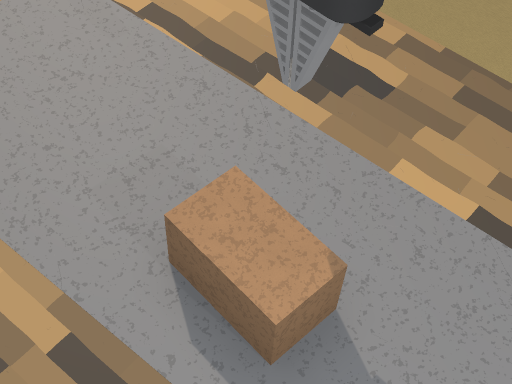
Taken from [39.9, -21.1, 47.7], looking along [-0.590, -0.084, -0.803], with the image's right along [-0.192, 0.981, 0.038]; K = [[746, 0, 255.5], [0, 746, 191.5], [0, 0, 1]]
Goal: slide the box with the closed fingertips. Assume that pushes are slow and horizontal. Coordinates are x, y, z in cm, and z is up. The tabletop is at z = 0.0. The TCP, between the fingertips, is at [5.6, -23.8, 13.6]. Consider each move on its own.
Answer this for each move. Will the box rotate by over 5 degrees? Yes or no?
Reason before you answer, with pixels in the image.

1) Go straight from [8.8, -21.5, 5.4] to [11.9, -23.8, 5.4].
Center of mass: [252, 263]
Path: [312, 202] to [273, 232]
Looking along the push, its line passes 0.1 cm left of the center of mass.
That leaves almost no lever to turn it.
Answer: No

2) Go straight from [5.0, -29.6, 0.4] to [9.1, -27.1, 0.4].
Center of mass: [252, 263]
Path: [212, 182] to [232, 231]
Looking along the push, its line passes 0.1 cm left of the center of mass.
That leaves almost no lever to turn it.
Answer: No
